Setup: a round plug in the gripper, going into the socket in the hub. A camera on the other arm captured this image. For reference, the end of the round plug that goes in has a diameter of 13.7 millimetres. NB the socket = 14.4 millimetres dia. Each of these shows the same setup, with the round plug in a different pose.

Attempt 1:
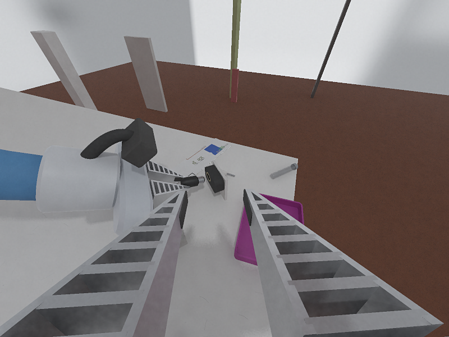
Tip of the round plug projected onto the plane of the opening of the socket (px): (208, 177)
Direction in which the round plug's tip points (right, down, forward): [0.88, -0.15, 0.45]
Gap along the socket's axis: 10 mm

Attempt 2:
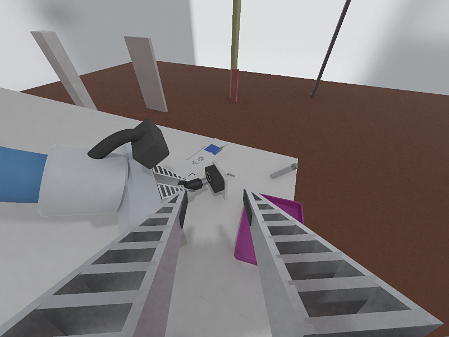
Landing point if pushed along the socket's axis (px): (210, 179)
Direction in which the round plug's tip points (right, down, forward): [0.88, -0.27, 0.39]
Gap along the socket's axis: 6 mm

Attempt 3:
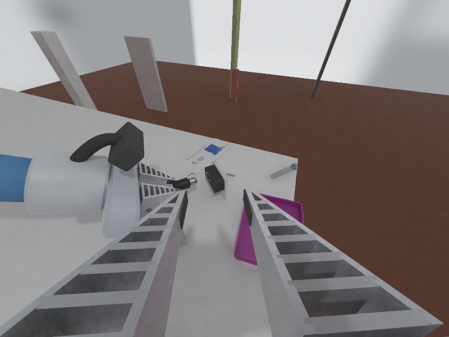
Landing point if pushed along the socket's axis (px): (208, 175)
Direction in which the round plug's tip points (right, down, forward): [0.91, -0.29, 0.30]
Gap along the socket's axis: 23 mm

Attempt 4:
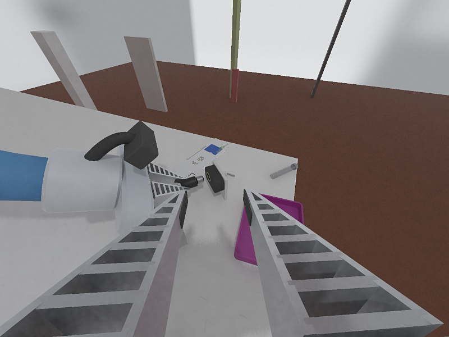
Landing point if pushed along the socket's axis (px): (208, 176)
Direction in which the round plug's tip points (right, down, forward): [0.90, -0.29, 0.33]
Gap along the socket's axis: 10 mm
